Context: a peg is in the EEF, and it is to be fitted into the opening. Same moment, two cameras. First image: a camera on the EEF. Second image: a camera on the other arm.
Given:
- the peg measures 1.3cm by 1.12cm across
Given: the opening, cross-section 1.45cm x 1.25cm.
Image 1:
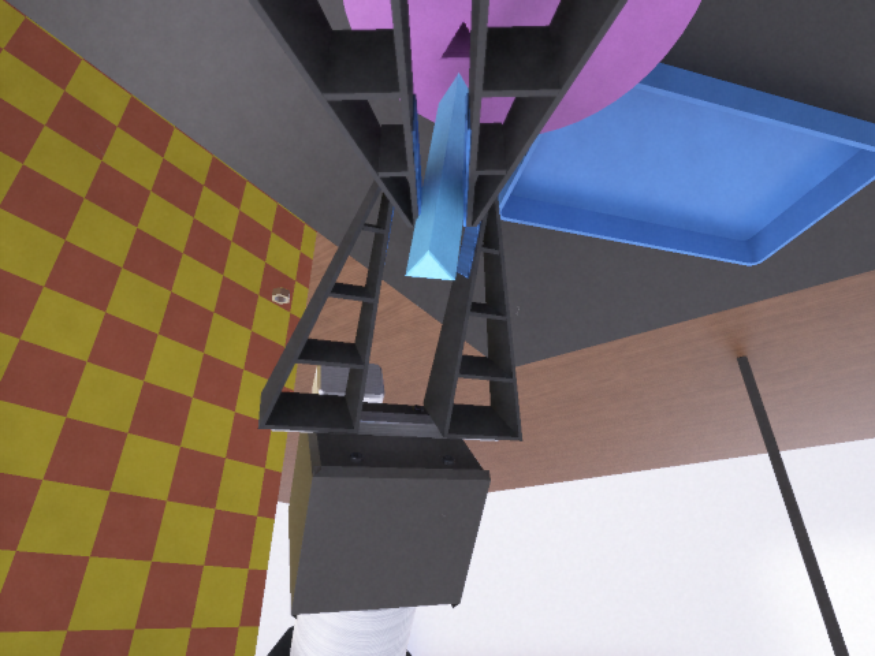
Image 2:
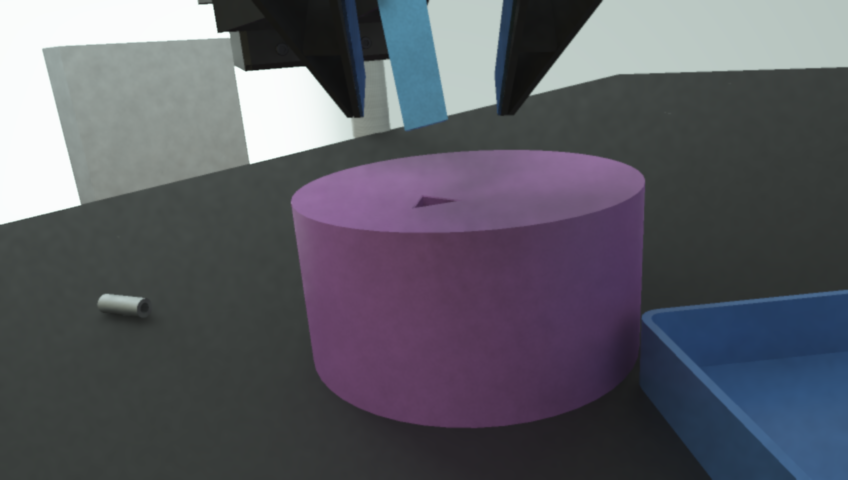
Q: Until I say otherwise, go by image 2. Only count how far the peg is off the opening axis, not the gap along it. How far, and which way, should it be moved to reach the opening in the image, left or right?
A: 1.2 mm right

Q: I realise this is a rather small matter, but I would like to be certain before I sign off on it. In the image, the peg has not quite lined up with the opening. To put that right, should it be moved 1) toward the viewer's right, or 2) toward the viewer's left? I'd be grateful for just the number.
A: 1

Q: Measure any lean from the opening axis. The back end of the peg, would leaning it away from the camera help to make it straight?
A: Yes

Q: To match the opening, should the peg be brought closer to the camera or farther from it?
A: Farther

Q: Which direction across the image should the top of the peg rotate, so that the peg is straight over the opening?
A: Right

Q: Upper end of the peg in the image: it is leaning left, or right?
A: left
